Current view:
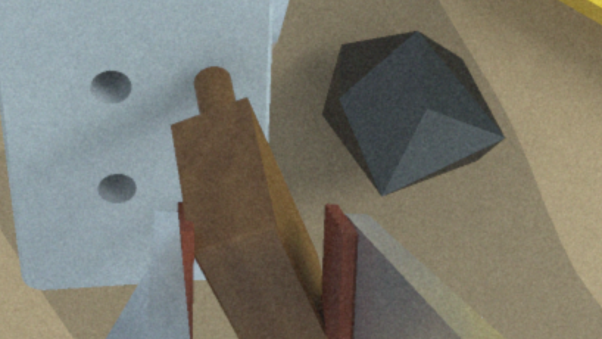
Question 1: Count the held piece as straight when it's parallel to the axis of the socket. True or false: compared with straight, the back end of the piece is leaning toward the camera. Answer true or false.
false
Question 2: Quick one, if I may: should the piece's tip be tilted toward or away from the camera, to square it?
Away
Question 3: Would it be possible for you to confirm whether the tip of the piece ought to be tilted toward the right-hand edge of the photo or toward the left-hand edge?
It ought to be tilted toward the right-hand edge.
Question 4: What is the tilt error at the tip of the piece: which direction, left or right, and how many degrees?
Left, 2°
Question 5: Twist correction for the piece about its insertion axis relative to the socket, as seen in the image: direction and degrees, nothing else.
clockwise 20°
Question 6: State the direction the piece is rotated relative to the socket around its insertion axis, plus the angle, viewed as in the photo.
counterclockwise, 20°
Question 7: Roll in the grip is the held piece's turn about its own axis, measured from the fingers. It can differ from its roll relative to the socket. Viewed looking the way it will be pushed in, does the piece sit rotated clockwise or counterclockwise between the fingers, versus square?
counterclockwise
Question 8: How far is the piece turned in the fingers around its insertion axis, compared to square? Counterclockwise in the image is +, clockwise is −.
22°
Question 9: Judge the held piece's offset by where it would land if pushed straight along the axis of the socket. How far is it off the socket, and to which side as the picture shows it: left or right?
16.5 mm to the right
